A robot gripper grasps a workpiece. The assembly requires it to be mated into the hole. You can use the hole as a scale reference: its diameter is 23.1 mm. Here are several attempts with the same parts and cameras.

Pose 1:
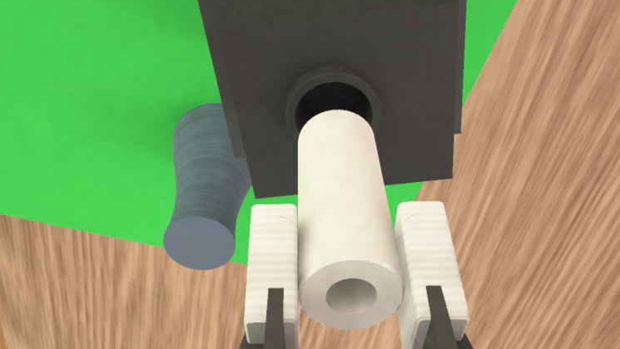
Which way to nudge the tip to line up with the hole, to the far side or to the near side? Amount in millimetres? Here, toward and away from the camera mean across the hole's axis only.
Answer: 0.0 mm
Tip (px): [336, 143]
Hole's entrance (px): [333, 117]

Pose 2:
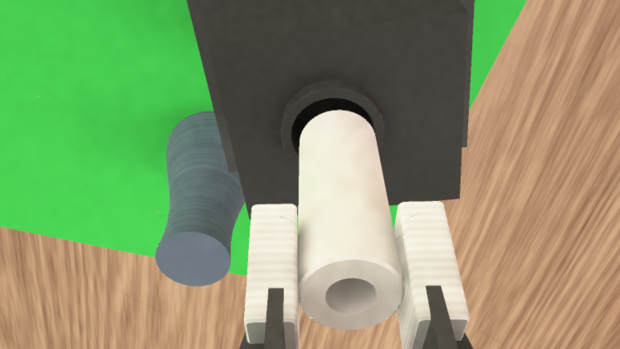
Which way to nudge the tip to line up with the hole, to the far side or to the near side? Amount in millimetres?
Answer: Near side, 2.1 mm
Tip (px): [337, 143]
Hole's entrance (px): [332, 135]

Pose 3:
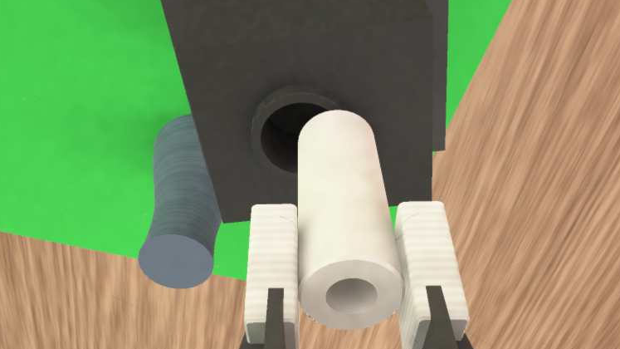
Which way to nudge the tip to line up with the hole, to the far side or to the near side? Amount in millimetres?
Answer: Near side, 1.3 mm
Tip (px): [336, 143]
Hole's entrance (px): [302, 139]

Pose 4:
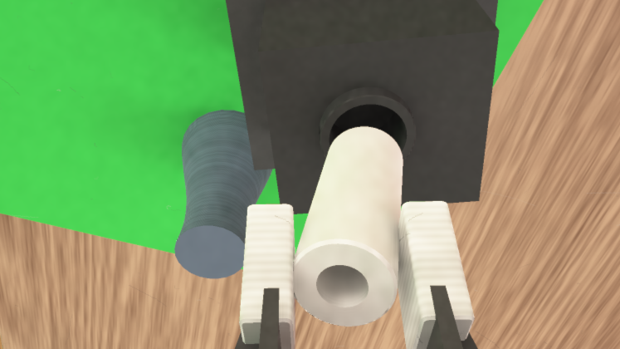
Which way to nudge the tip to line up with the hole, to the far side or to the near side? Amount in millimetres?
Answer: Far side, 0.5 mm
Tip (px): [364, 161]
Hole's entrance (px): [367, 138]

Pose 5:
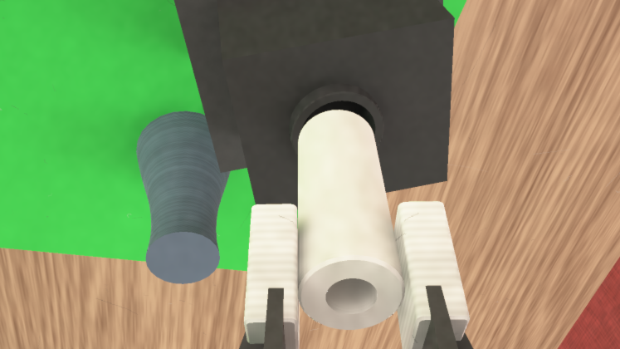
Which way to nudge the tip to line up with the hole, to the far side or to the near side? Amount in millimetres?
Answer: Far side, 6.9 mm
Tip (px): [336, 143]
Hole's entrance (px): [338, 134]

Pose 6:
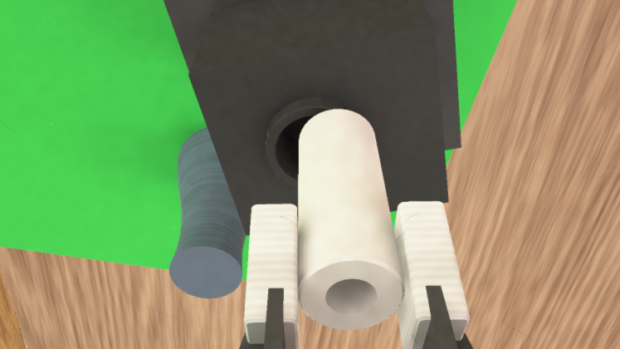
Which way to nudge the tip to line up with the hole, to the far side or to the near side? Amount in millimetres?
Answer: Far side, 4.2 mm
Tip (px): [337, 142]
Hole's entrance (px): [315, 151]

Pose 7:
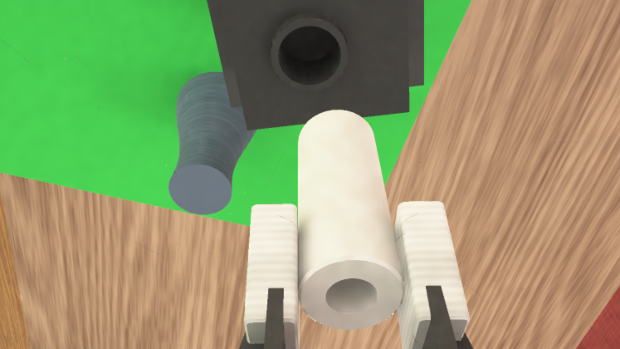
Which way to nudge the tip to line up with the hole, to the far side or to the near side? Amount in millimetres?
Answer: Far side, 1.1 mm
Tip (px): [336, 143]
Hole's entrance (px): [309, 56]

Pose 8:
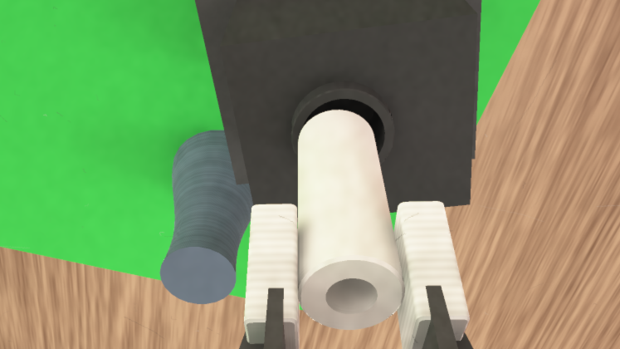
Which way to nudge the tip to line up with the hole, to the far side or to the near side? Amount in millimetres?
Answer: Near side, 1.2 mm
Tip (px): [336, 143]
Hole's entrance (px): [342, 137]
